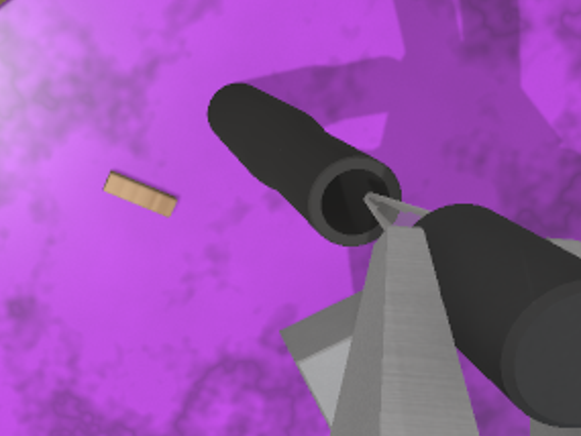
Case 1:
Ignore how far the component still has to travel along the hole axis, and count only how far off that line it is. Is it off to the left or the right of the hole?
right
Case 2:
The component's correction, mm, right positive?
-3 mm
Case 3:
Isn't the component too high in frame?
Yes
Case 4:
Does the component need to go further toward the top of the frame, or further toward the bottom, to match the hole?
Further toward the bottom
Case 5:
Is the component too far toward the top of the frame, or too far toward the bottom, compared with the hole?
Too far toward the top
